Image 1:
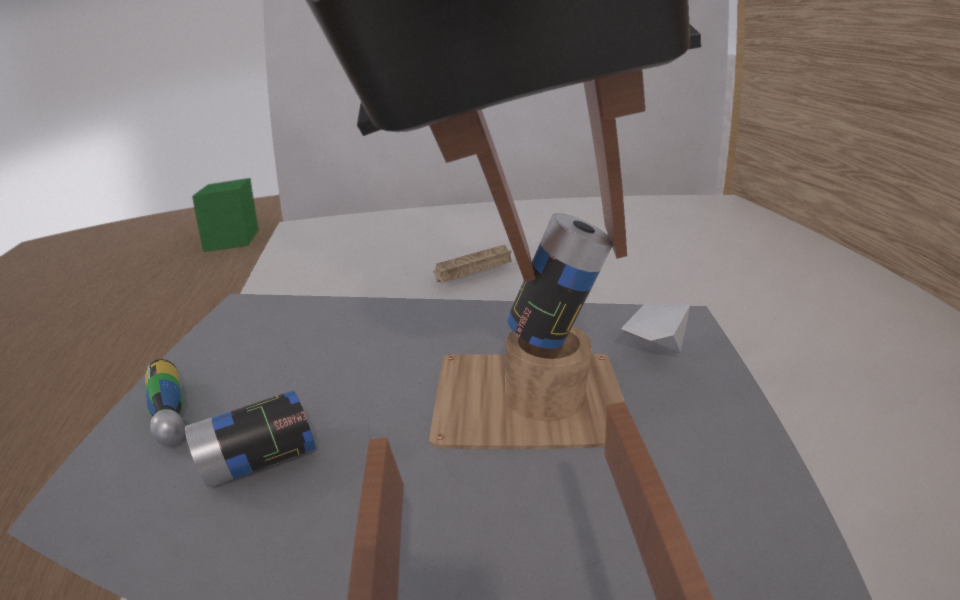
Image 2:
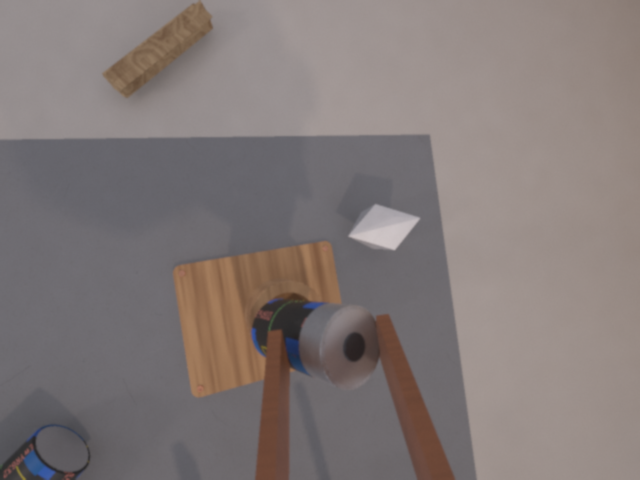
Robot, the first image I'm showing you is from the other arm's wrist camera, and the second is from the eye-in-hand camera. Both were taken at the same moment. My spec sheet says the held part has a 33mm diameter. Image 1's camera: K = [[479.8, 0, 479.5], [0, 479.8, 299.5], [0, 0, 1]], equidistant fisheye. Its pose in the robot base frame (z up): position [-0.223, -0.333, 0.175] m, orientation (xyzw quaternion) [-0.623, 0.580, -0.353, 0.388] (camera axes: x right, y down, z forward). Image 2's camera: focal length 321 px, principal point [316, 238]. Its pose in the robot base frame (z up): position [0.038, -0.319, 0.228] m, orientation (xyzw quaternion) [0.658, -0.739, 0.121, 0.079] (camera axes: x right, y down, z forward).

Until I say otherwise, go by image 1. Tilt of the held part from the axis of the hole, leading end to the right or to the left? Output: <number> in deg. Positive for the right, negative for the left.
-20
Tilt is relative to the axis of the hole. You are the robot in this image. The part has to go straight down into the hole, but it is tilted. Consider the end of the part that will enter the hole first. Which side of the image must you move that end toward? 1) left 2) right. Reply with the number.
2
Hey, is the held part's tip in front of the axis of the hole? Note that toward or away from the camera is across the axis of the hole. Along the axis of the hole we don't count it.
yes
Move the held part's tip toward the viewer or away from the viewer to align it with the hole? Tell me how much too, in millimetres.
away, 2 mm
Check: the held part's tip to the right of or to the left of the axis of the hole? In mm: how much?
left, 8 mm
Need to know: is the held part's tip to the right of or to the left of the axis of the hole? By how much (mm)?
left, 8 mm
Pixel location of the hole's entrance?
[549, 341]
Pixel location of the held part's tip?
[535, 330]
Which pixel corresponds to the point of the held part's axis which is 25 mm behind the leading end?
[554, 290]
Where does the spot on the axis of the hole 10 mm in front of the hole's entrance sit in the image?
[550, 325]
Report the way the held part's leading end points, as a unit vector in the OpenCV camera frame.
[-0.33, 0.83, 0.45]
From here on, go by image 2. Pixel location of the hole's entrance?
[289, 321]
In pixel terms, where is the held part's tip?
[278, 328]
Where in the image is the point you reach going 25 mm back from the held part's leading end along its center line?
[303, 334]
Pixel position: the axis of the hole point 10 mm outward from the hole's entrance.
[292, 324]
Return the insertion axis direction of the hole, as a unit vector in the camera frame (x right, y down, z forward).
[-0.28, 0.07, 0.96]
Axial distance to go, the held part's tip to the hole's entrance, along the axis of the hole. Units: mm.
8 mm
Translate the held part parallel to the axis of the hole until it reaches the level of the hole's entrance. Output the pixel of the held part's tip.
[276, 326]
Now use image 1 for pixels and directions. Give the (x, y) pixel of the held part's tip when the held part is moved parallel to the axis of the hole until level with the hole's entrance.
[534, 342]
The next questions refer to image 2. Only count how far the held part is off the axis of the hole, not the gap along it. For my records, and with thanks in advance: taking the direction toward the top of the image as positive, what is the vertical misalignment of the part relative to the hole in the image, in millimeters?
-2 mm
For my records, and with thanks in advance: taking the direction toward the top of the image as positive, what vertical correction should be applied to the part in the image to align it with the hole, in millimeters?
+2 mm
